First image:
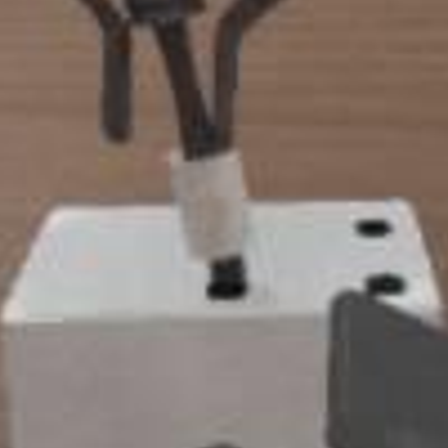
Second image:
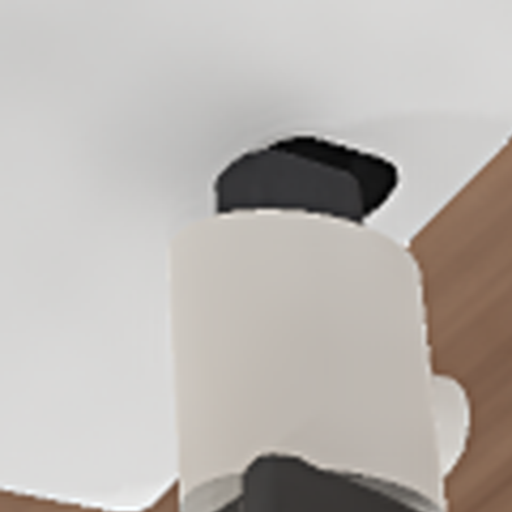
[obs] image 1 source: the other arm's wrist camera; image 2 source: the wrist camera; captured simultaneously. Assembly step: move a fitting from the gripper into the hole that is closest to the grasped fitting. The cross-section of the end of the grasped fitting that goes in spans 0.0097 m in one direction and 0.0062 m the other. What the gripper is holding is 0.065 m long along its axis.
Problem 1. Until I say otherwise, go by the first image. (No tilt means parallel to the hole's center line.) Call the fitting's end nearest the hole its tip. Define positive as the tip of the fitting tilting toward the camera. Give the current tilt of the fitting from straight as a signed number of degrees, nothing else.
2

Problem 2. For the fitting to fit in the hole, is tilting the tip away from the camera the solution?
Yes

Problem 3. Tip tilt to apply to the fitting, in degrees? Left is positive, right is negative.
+10°

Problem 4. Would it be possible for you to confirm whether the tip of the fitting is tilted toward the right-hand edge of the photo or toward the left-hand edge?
It is tilted toward the right-hand edge.

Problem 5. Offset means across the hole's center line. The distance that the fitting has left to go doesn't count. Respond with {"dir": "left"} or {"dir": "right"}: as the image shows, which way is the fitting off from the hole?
{"dir": "right"}

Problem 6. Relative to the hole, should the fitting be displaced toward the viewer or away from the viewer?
Toward the viewer

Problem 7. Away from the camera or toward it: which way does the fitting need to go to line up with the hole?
toward

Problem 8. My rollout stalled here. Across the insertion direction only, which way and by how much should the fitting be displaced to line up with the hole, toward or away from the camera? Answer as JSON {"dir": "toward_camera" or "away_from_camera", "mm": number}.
{"dir": "toward_camera", "mm": 3.1}
